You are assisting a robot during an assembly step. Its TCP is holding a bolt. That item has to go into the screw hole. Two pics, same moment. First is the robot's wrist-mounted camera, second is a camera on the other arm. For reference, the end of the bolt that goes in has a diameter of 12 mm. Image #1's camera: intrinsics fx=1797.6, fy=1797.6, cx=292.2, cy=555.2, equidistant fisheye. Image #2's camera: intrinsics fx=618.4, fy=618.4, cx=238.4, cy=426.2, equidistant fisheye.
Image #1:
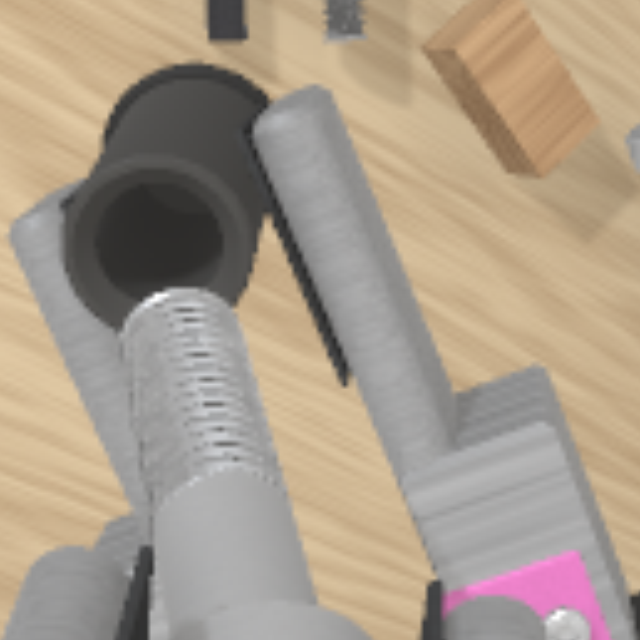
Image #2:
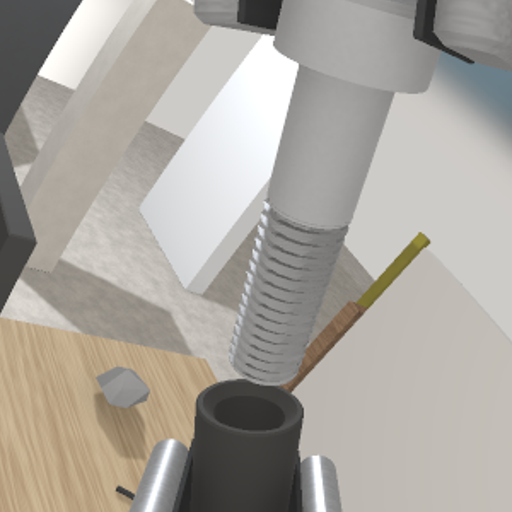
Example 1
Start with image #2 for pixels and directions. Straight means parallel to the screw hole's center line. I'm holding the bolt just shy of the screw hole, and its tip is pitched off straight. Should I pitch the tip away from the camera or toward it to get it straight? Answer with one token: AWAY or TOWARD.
TOWARD
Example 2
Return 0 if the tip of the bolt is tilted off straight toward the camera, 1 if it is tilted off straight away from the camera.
1
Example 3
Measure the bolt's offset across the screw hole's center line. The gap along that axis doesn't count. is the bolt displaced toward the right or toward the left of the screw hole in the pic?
toward the right
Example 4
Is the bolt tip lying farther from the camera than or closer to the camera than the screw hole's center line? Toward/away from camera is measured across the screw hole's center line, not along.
closer
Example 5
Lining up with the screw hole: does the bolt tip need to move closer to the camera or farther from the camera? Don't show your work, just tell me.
farther
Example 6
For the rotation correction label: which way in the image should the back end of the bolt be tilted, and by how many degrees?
Left, 7°
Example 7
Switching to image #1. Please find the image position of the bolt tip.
(180, 338)
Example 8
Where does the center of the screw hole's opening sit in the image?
(156, 250)
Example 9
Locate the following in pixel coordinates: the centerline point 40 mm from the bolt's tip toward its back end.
(243, 616)
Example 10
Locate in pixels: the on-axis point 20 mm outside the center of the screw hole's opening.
(128, 319)
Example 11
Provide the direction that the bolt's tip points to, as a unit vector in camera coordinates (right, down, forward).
[-0.17, -0.63, 0.76]
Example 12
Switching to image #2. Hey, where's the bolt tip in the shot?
(263, 361)
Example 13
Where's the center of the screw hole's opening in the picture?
(250, 404)
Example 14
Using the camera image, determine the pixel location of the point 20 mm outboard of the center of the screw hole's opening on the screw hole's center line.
(261, 299)
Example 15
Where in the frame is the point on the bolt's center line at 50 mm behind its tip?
(353, 56)
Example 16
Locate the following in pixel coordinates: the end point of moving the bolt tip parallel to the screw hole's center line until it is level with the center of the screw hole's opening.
(256, 423)
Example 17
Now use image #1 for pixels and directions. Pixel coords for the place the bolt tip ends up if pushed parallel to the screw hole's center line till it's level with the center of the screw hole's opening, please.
(193, 297)
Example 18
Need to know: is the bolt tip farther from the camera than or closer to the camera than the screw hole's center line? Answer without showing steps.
farther
